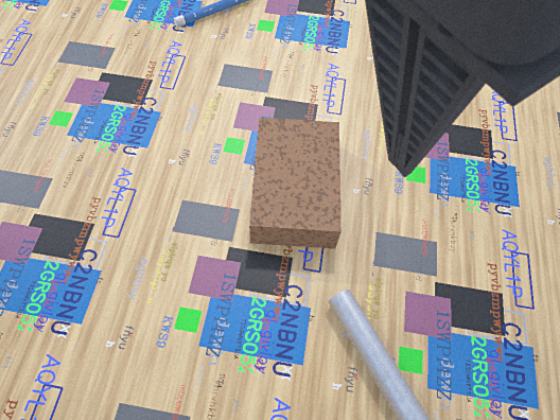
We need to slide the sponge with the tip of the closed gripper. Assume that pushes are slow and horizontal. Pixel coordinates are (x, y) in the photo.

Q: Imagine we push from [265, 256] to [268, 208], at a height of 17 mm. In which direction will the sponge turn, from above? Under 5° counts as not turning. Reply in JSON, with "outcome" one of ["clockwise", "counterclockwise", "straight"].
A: {"outcome": "clockwise"}
